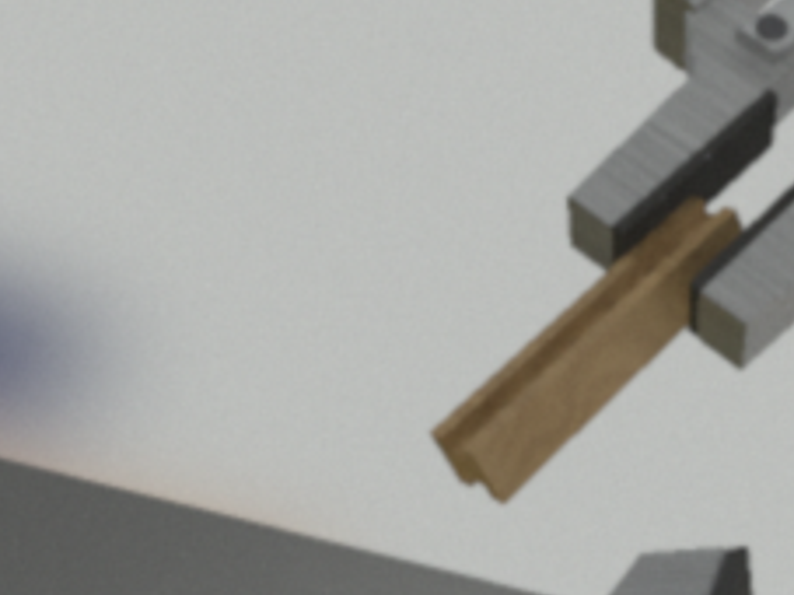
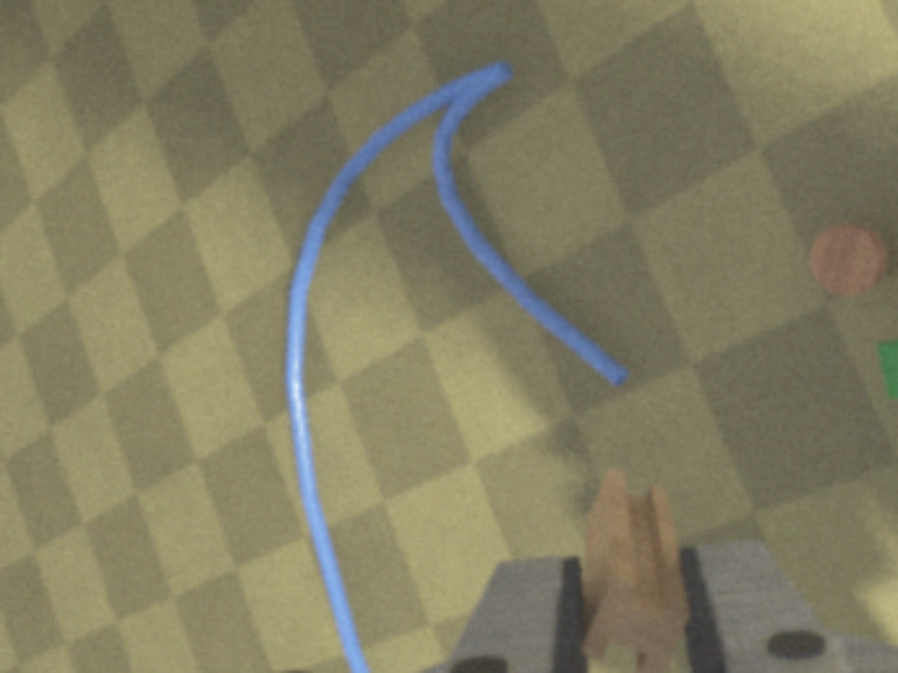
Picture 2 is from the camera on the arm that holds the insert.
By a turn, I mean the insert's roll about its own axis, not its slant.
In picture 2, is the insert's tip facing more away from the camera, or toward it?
away
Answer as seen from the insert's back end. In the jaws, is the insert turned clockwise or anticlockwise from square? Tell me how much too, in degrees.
clockwise, 27 degrees
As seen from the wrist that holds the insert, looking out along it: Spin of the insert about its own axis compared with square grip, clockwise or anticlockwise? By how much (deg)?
clockwise, 27 degrees
